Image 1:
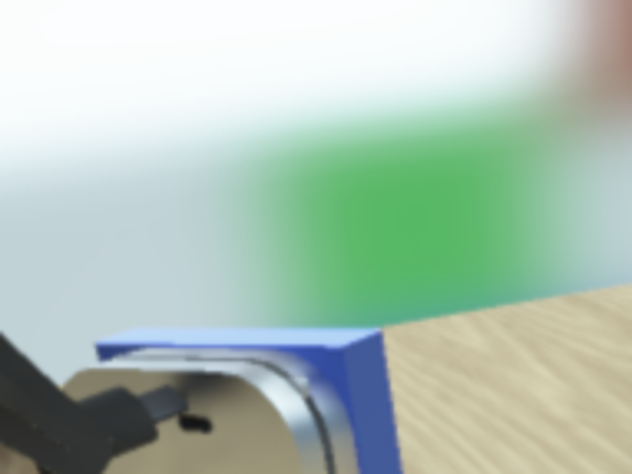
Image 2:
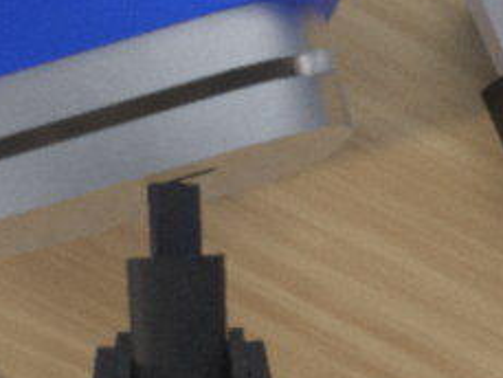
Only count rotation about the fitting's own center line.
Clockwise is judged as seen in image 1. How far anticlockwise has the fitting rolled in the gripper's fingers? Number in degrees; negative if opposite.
-31
